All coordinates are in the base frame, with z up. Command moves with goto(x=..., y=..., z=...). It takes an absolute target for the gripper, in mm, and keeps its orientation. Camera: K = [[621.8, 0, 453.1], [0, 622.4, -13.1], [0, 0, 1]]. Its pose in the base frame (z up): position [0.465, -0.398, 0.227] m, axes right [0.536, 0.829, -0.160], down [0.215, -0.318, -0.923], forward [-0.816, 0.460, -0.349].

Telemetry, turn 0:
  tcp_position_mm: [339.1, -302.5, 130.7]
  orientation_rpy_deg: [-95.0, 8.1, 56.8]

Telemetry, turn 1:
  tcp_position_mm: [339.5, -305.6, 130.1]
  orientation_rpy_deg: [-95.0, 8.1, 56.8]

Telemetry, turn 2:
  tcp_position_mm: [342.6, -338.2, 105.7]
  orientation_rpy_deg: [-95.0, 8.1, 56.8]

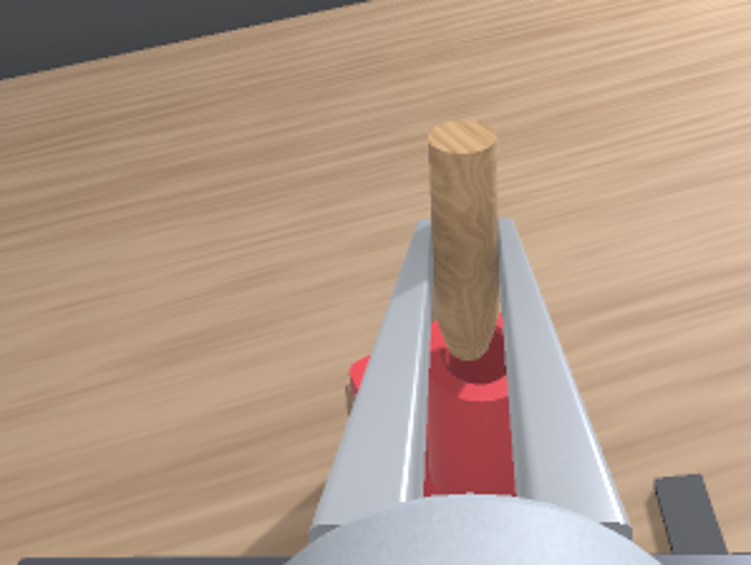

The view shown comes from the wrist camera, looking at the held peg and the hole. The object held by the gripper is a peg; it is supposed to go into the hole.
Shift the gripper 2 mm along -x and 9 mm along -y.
goto(x=340.6, y=-347.2, z=105.7)
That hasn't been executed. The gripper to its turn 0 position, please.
goto(x=339.1, y=-302.5, z=130.7)
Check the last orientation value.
[-95.0, 8.1, 56.8]
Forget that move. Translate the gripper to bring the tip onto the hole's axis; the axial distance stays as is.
goto(x=344.2, y=-335.7, z=105.3)
